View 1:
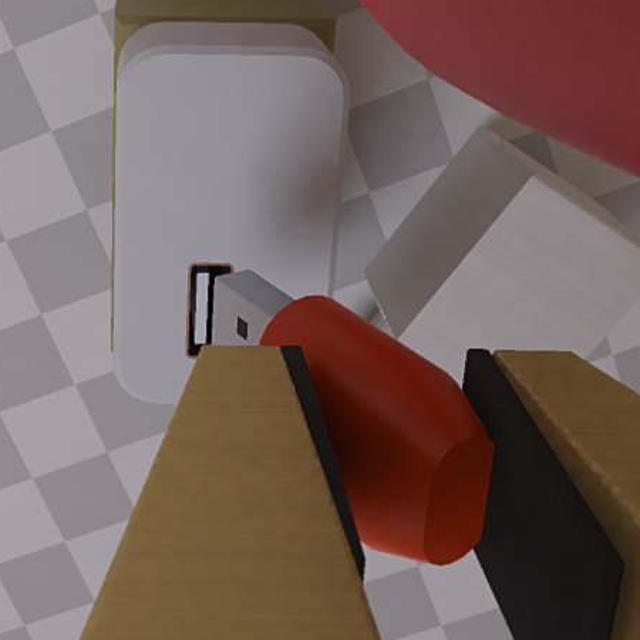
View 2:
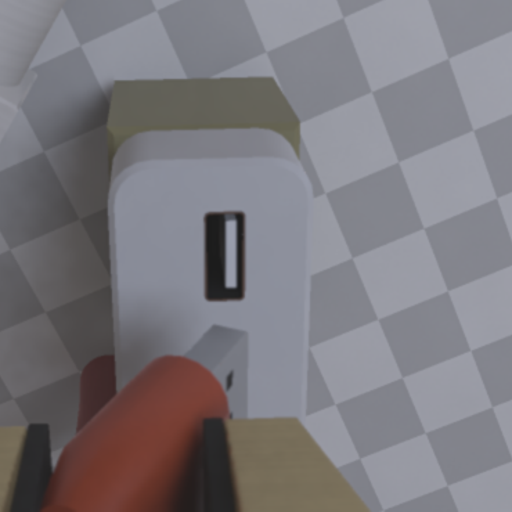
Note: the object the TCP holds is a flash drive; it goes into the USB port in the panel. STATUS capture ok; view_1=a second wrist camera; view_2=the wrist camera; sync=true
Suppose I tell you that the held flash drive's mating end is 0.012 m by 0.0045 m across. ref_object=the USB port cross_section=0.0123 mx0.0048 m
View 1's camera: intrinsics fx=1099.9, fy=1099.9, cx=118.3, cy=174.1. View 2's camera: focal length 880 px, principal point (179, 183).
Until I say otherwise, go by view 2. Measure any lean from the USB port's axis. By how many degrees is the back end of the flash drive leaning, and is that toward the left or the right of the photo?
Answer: 27.5°, toward the left.
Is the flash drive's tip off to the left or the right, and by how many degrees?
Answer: The right, 27.5°
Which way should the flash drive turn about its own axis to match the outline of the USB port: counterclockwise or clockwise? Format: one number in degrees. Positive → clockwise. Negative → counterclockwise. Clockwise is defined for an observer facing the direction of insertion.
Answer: 0.0
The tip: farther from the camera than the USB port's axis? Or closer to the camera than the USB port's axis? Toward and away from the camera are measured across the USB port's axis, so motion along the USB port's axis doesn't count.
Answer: Farther
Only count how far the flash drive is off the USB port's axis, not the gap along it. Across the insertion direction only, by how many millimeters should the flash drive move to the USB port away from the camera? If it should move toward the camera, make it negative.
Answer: -6.8 mm
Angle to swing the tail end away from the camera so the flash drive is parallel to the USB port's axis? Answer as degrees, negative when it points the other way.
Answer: +5.6
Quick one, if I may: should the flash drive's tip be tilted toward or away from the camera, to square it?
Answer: Toward
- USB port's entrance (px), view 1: (209, 311)
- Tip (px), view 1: (229, 323)
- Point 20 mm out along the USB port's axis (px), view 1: (221, 395)
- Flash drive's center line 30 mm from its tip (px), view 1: (425, 474)
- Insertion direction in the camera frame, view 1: [0.01, -0.32, 0.95]
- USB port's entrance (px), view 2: (224, 257)
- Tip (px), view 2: (230, 372)
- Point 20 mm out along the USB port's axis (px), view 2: (239, 330)
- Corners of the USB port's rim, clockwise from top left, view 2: (206, 214), (243, 213), (242, 298), (206, 299)
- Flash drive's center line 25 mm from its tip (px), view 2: (125, 501)
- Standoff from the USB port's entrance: 1.72 cm
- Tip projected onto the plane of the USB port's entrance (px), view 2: (219, 304)
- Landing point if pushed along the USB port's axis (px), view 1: (217, 258)
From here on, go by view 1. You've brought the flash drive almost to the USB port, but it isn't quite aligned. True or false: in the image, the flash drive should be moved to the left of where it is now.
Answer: True
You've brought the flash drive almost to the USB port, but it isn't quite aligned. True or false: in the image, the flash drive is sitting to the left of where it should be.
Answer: False
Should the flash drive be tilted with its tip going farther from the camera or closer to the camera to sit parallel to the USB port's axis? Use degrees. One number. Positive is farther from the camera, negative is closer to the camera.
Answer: +6.4
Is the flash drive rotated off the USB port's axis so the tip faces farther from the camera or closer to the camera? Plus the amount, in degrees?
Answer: Closer, 6.4°
